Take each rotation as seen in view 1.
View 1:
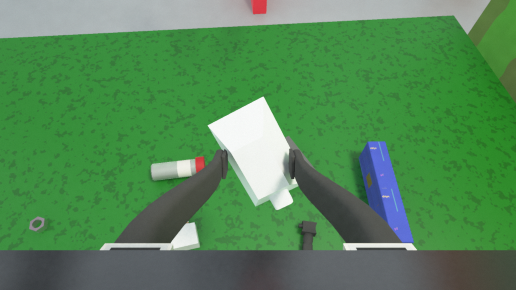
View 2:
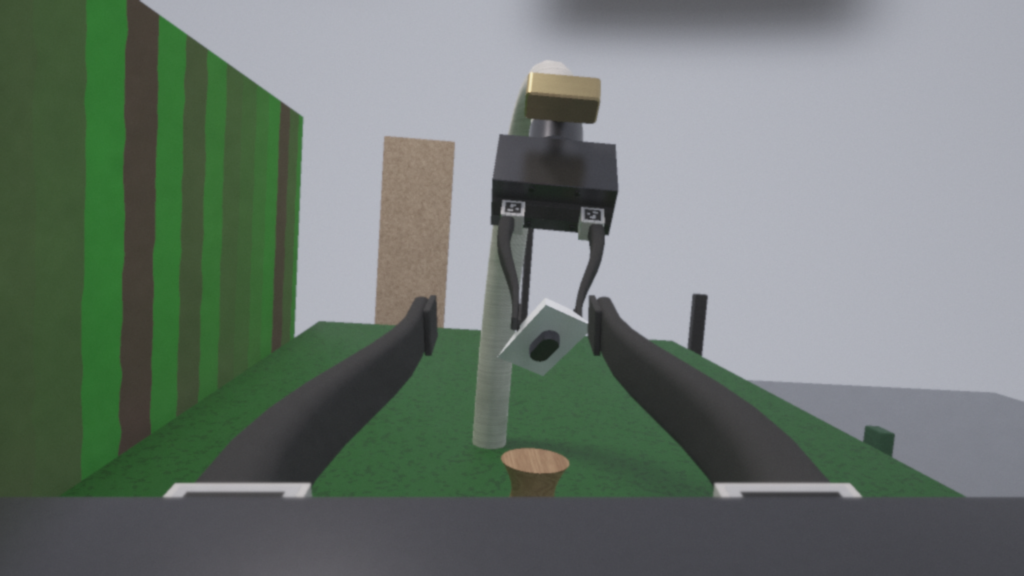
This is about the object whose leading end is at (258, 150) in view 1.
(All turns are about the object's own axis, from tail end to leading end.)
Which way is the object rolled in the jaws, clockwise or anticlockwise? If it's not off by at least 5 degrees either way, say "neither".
Anticlockwise
